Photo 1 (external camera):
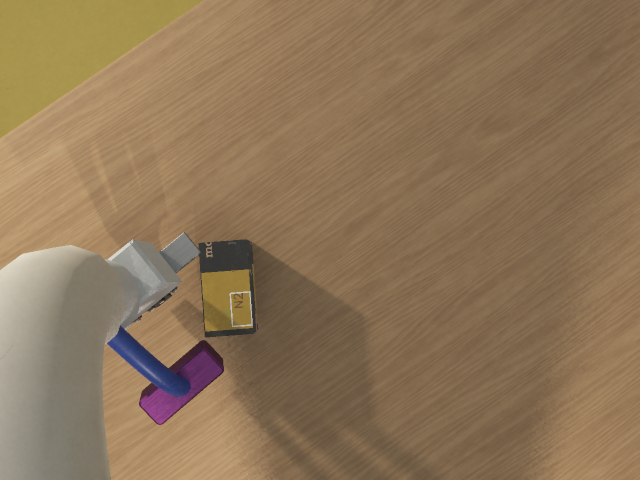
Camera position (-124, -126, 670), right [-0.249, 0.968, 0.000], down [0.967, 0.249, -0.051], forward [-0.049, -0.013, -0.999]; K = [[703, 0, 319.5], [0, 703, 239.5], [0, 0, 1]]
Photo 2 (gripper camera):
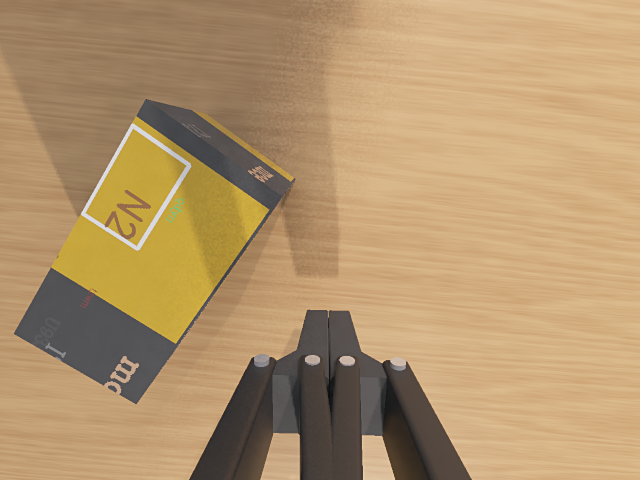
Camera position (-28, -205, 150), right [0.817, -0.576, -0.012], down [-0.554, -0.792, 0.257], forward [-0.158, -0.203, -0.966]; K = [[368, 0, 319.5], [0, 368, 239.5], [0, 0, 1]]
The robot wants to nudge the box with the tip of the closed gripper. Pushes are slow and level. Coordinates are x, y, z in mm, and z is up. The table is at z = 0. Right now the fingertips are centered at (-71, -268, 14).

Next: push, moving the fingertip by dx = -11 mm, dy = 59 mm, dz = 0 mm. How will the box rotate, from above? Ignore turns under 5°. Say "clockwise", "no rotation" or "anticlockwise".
anticlockwise
